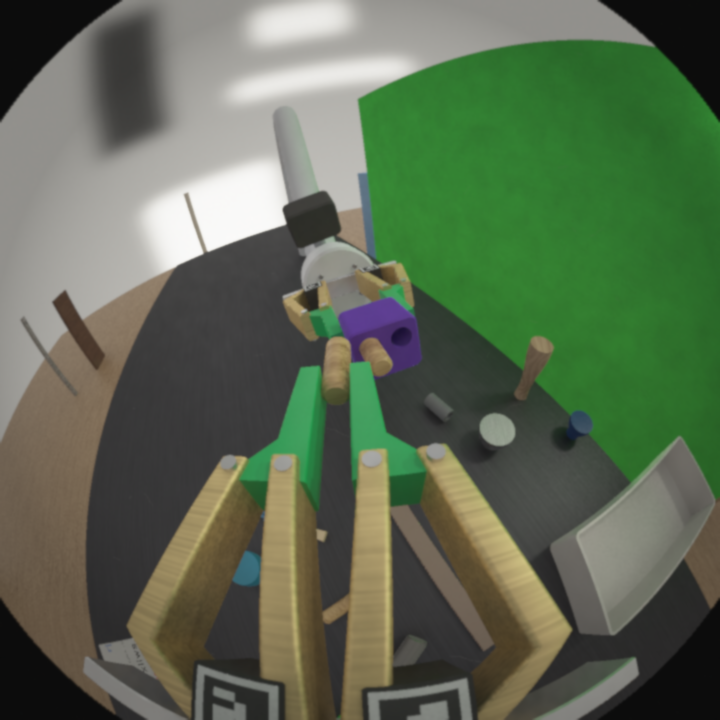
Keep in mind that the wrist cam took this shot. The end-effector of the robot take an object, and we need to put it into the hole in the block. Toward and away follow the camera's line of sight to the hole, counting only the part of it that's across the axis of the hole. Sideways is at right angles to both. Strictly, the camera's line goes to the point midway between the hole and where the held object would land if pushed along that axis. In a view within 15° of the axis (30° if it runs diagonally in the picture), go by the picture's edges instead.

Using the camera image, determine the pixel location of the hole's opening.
(401, 337)
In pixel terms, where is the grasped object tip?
(338, 345)
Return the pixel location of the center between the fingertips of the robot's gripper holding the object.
(337, 383)
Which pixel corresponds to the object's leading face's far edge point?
(343, 352)
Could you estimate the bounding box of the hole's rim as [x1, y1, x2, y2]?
[390, 327, 412, 347]
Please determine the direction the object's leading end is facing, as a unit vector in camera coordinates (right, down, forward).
[-0.04, -0.55, 0.84]
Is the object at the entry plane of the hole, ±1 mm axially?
No
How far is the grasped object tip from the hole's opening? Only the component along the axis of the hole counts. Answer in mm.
8 mm
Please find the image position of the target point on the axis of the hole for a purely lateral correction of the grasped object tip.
(407, 344)
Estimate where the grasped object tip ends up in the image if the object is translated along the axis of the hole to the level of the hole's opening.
(335, 338)
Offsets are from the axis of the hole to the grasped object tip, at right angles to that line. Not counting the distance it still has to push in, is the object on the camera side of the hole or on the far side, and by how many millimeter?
On the camera side, 20 mm.
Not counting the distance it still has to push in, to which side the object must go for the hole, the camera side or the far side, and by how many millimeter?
To the far side, 20 mm.
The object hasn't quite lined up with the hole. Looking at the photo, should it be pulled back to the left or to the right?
It should be pulled back to the right.
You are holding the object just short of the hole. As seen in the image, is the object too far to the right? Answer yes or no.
No
